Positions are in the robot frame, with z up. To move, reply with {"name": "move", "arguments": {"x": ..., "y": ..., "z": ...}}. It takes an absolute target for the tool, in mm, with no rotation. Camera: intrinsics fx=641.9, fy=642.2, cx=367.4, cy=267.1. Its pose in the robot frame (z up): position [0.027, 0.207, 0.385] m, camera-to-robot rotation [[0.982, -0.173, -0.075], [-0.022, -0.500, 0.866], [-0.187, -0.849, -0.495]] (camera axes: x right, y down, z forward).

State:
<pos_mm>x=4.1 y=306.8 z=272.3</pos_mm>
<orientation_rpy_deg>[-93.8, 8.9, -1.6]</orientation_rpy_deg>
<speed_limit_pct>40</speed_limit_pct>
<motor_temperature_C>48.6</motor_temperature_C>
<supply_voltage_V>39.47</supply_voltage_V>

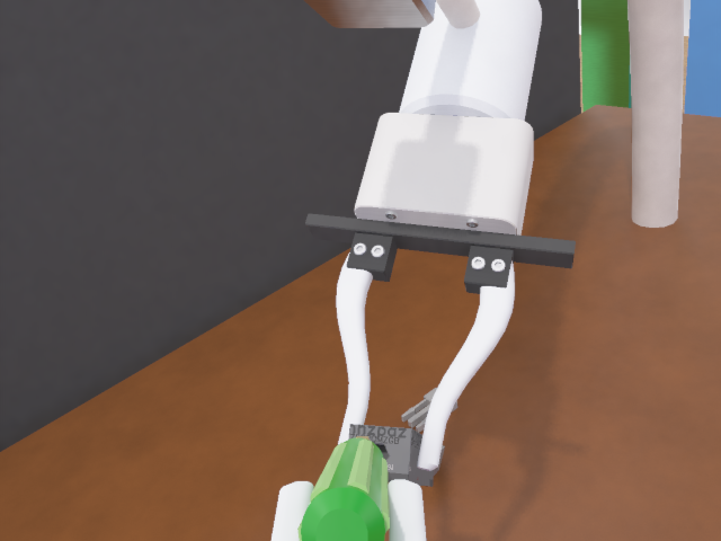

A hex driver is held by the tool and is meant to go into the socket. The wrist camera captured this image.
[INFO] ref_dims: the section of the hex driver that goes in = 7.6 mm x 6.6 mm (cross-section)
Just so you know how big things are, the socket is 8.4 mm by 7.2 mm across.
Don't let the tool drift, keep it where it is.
{"name": "move", "arguments": {"x": 4.1, "y": 306.8, "z": 272.3}}
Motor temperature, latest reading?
48.6 C
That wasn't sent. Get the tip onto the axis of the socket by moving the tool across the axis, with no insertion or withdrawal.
{"name": "move", "arguments": {"x": 7.7, "y": 304.1, "z": 270.6}}
